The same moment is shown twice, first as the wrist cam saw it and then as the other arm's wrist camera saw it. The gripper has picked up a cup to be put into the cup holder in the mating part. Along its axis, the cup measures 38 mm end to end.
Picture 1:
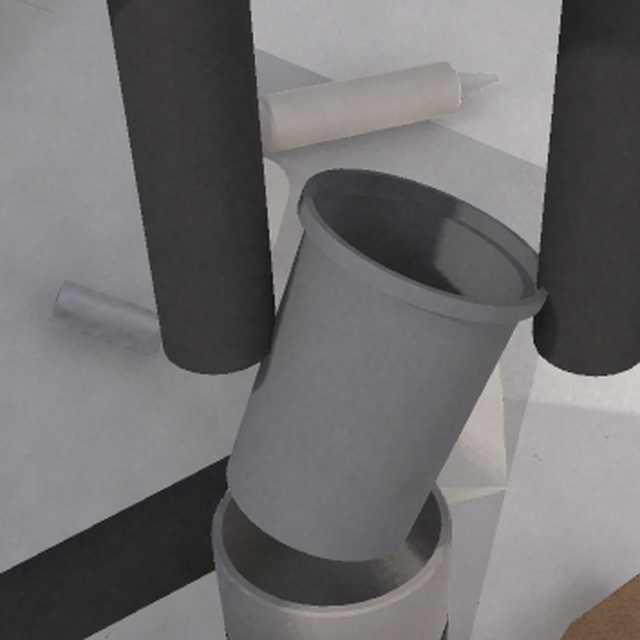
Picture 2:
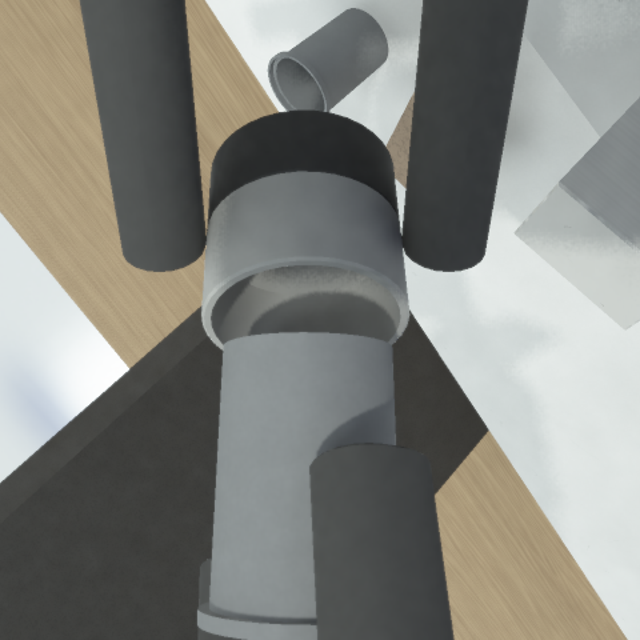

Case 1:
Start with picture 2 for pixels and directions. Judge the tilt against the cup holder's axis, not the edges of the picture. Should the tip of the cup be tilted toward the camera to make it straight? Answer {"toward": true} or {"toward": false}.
{"toward": false}

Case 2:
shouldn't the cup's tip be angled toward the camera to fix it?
no

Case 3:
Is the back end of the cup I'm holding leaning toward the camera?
No.

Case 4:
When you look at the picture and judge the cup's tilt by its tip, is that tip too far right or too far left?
The tip is too far right.

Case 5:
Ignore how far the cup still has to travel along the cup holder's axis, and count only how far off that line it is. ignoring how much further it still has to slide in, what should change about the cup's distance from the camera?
make it farther

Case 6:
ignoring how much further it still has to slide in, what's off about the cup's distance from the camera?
it's too close
